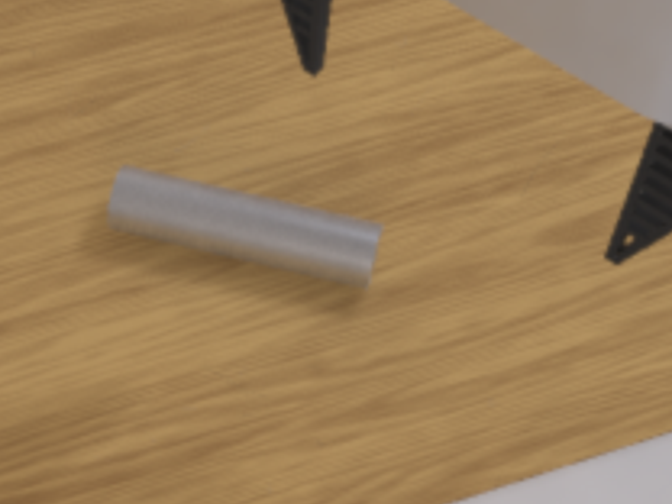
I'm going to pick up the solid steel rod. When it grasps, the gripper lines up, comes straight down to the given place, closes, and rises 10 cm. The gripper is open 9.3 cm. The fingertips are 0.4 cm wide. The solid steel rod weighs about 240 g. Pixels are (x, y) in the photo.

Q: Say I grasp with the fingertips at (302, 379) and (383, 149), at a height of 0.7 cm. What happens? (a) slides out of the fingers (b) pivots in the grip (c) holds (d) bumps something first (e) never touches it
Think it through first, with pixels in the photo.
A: Way in: clear.
The fingers overlap it by 1.4 cm from their tips.
Width at the pads: 2.1 cm
Once gripped, the pads press on it head-on.
Weight: about 240 g
Center of mass: (244, 226), 3.4 cm horizontally from the middle of where it's gripped
The pads can hold that.
Answer: c
